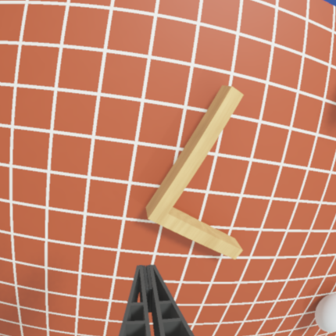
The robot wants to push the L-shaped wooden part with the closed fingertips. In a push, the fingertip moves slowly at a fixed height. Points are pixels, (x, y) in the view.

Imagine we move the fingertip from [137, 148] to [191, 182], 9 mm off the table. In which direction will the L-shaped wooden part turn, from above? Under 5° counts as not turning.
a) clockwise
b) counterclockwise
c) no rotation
c

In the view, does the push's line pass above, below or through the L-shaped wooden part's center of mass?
Through it

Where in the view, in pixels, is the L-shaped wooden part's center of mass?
[197, 189]
